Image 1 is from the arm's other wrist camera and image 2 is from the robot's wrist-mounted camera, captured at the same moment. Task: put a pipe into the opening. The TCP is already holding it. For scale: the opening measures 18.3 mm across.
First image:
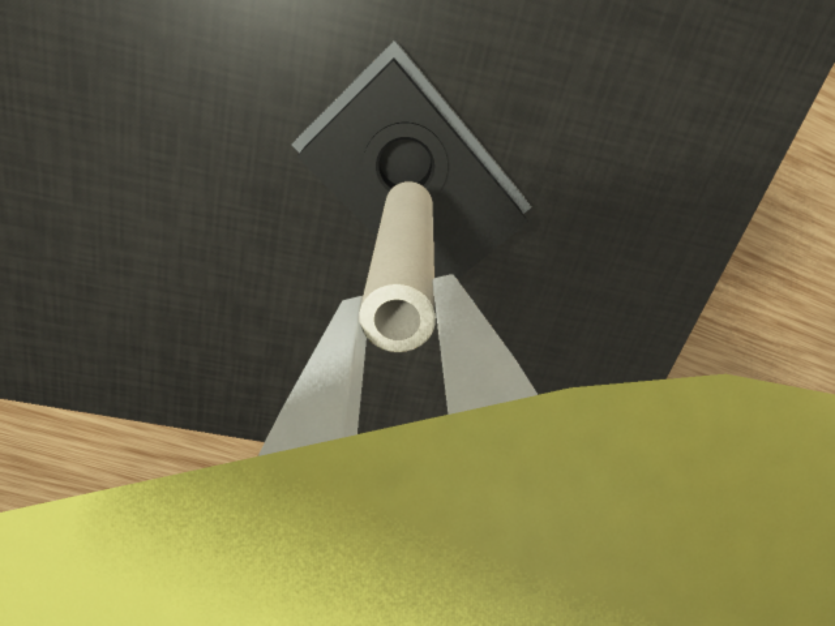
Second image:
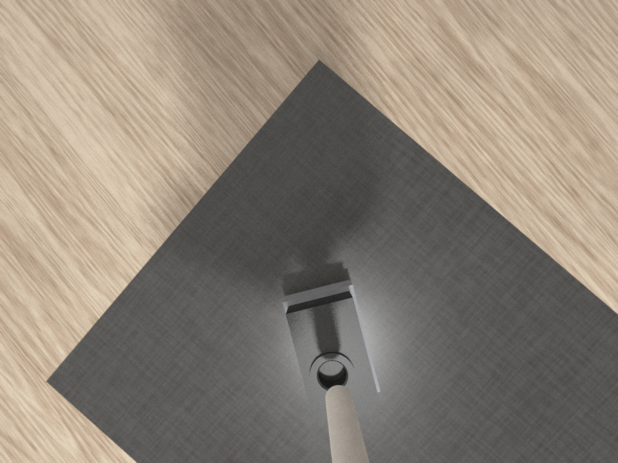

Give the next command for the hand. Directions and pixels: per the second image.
Shift the pipe 1.9 mm left and 4.2 mm away from the camera. Then guide it straight in.
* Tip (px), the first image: (409, 205)
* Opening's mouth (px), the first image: (405, 167)
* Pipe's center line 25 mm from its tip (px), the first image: (406, 232)
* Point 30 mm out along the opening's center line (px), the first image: (406, 190)
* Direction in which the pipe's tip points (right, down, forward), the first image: [0.02, -0.46, 0.89]
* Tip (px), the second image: (338, 398)
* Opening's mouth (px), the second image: (332, 375)
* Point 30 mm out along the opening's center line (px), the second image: (336, 407)
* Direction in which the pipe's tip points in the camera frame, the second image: [0.00, -0.04, 1.00]
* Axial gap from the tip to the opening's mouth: 29.3 mm
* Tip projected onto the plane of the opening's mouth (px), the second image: (334, 369)
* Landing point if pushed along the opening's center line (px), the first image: (407, 180)
